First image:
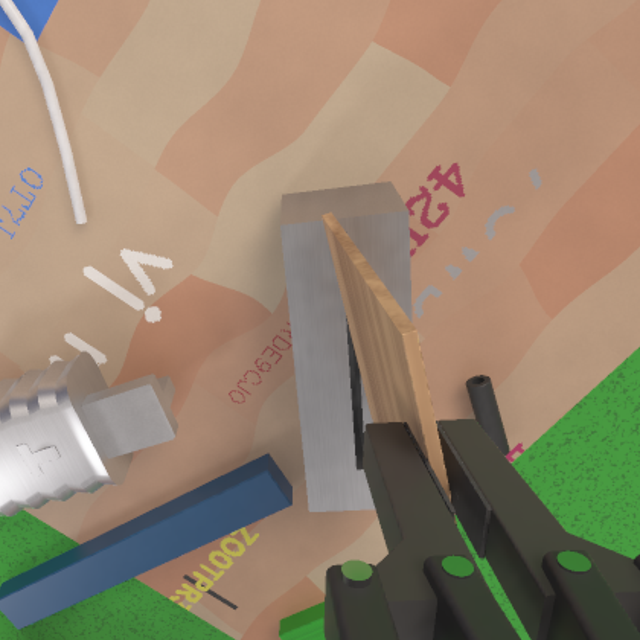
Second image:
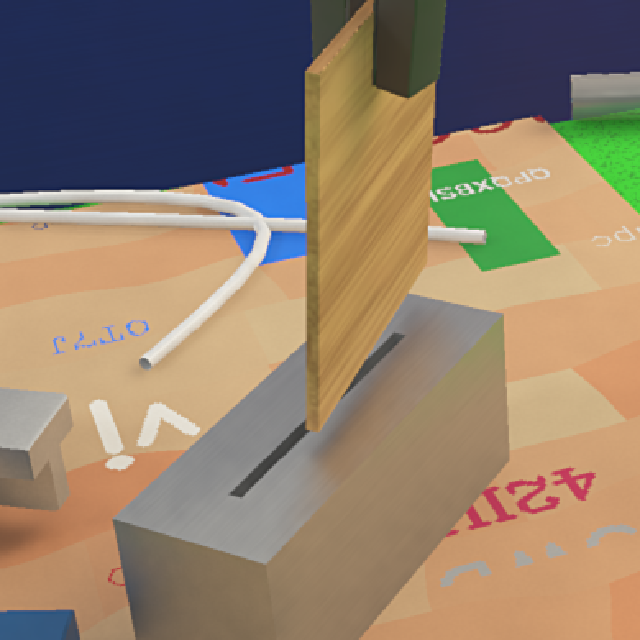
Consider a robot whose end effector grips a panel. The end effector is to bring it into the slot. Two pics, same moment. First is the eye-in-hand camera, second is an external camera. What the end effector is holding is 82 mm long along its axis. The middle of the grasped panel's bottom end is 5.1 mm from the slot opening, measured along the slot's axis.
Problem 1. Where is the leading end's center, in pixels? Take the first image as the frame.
(352, 321)
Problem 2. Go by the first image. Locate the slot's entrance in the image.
(355, 377)
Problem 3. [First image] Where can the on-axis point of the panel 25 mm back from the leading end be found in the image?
(372, 357)
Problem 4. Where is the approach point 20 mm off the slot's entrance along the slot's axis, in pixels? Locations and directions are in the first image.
(360, 408)
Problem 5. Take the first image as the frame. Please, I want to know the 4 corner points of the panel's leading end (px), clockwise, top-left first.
(321, 215), (331, 212), (379, 414), (371, 416)
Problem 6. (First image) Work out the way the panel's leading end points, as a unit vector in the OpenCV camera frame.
[0.00, -0.42, 0.91]
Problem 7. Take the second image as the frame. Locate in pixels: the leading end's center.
(370, 341)
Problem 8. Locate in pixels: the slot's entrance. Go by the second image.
(322, 409)
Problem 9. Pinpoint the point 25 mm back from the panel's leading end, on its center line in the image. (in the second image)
(372, 246)
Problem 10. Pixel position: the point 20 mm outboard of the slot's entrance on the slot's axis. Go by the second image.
(313, 329)
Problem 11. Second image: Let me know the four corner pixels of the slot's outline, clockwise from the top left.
(228, 494), (394, 332), (406, 335), (241, 498)
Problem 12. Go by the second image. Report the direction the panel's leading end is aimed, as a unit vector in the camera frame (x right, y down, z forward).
[-0.05, 0.78, 0.62]
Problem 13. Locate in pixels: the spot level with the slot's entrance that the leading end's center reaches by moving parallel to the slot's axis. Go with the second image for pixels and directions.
(372, 361)
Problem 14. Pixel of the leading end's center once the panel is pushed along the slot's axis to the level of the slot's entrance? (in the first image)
(351, 314)
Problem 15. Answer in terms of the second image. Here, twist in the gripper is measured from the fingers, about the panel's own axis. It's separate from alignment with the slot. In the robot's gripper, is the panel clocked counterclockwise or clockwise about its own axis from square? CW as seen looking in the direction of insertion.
Counterclockwise
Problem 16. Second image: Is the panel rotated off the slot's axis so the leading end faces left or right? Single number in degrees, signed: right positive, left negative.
-5
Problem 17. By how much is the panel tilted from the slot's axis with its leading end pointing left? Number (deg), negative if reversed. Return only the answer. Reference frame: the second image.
5
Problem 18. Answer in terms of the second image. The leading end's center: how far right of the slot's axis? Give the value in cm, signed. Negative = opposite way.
1.2
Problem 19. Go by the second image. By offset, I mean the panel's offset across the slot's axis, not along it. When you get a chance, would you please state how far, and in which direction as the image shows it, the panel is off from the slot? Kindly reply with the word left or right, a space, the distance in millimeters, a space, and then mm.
right 12 mm
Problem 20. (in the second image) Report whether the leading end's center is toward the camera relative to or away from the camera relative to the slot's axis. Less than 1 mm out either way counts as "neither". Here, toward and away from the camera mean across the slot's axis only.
Away
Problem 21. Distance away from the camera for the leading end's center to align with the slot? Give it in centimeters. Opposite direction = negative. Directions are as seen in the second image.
-1.8
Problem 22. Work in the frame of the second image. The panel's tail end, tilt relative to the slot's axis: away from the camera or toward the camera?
Toward
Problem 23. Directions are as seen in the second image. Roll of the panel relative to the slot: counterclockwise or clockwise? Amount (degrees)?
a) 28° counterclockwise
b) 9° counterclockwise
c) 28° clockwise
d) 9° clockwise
b
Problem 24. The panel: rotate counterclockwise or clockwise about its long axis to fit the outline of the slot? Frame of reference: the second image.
Clockwise
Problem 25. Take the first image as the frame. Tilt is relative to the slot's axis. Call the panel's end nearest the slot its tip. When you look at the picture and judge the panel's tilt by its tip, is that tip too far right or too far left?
The tip is too far left.
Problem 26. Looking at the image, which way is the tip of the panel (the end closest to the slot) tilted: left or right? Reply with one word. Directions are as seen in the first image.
left
